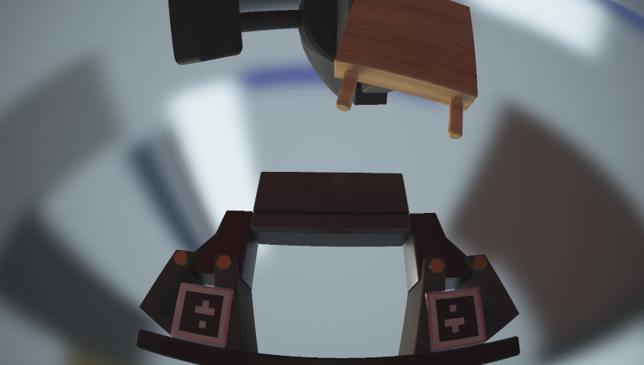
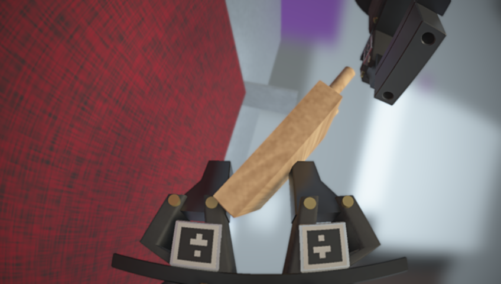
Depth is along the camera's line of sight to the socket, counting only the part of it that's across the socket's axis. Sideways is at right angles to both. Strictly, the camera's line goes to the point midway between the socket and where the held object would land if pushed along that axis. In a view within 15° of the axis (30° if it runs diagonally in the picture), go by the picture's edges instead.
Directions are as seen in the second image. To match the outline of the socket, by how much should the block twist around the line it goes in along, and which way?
Clockwise, 3°.
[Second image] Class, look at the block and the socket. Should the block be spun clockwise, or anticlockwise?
clockwise
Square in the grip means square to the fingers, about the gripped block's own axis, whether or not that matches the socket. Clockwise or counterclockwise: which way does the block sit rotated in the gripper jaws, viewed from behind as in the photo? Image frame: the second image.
Counterclockwise
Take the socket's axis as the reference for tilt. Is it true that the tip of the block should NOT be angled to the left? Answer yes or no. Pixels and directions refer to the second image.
no
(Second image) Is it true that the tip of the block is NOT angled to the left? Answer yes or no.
yes
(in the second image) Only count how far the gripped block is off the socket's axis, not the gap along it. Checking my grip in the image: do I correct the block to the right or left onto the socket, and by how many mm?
Right, 30.6 mm
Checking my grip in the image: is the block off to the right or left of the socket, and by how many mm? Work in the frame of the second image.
Left, 30.6 mm
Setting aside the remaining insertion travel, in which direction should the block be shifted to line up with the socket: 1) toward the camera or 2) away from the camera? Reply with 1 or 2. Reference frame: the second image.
1
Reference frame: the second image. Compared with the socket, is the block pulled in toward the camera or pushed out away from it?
Pushed out
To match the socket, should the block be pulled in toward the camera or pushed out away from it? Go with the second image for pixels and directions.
Pulled in
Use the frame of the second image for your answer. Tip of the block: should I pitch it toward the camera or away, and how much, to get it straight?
Away, 5°
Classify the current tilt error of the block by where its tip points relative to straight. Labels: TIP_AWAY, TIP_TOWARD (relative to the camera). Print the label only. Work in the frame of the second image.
TIP_TOWARD
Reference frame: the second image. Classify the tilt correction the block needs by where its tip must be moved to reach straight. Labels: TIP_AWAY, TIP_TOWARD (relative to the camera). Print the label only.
TIP_AWAY
